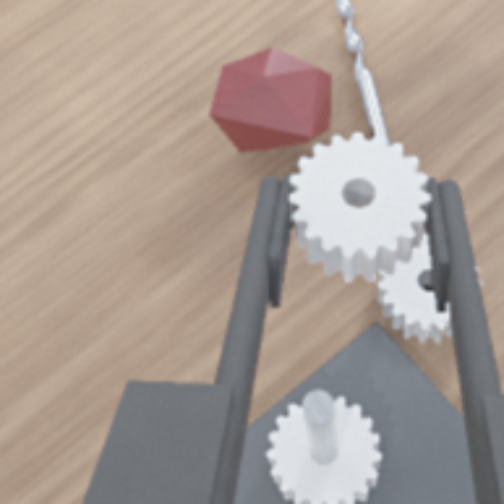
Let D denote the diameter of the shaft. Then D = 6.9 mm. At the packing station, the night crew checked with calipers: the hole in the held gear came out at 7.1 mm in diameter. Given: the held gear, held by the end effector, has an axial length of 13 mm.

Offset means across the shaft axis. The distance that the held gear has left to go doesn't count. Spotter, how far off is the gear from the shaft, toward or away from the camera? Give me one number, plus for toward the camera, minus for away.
-35.6 mm

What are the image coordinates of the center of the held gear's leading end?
[358, 220]

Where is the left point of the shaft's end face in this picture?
[302, 407]

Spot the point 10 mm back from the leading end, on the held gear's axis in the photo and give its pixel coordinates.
[358, 199]

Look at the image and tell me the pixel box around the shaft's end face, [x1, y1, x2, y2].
[302, 390, 334, 423]

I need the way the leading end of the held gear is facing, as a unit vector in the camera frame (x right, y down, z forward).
[0.09, 0.50, 0.86]

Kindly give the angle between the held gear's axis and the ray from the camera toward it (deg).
26

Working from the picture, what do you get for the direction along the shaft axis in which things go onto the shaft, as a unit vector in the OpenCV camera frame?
[0.09, 0.49, 0.87]

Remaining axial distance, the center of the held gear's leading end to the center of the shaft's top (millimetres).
Can't tell exactly when looking along the axis: roughly 4 to 26 mm. A look from the side would settle it.

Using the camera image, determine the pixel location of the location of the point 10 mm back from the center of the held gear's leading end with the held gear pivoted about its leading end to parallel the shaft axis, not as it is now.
[358, 200]

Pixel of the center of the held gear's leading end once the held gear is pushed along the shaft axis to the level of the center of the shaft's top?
[358, 248]
